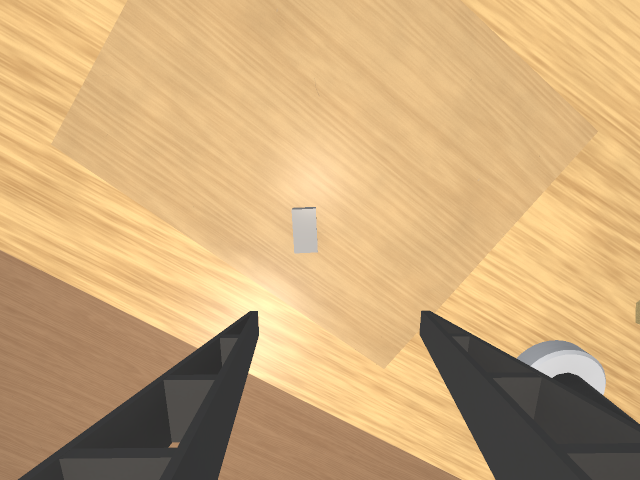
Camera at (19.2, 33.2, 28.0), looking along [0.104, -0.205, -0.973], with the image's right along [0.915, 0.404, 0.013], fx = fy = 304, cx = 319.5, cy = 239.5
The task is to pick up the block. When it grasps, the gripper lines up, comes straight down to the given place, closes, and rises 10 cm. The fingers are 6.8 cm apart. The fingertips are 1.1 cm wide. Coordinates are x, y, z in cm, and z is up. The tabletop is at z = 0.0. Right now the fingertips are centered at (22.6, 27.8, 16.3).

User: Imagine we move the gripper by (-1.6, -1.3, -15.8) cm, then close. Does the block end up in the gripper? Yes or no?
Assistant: Yes

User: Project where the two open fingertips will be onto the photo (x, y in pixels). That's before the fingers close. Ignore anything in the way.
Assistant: (268, 244) and (342, 244)

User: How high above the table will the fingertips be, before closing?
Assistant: 0.6 cm
